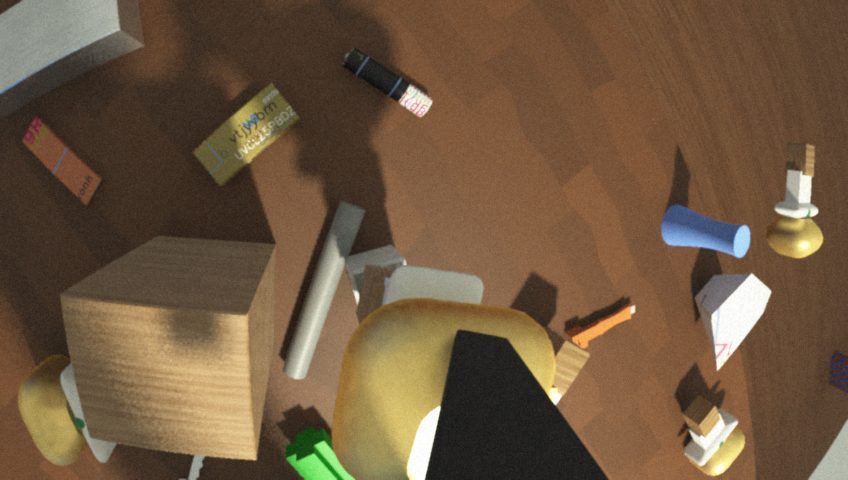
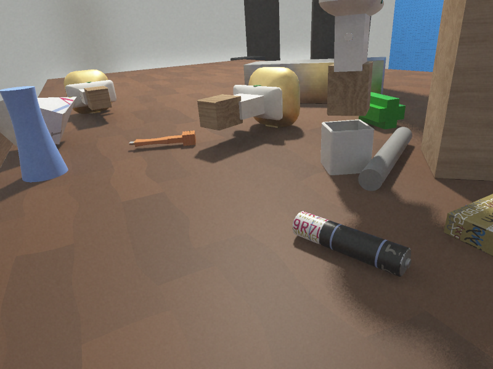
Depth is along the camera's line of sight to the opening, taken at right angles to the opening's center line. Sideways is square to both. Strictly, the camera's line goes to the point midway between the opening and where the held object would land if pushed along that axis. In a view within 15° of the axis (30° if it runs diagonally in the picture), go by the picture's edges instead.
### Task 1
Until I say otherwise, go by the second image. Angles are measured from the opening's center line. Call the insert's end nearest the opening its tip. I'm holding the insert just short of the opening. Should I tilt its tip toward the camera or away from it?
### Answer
Away from the camera.
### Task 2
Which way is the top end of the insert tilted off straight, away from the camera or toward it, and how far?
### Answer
Away from the camera, 2 degrees
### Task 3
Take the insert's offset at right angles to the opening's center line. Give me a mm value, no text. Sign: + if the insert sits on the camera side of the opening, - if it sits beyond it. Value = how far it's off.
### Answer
3
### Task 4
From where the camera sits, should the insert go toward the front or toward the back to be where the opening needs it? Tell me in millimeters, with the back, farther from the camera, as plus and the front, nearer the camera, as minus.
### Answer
+3 mm
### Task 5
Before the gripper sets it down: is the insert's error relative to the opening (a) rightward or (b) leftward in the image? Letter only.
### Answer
a
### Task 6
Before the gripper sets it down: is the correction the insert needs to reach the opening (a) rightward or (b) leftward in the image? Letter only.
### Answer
b
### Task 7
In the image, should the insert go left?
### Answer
Yes
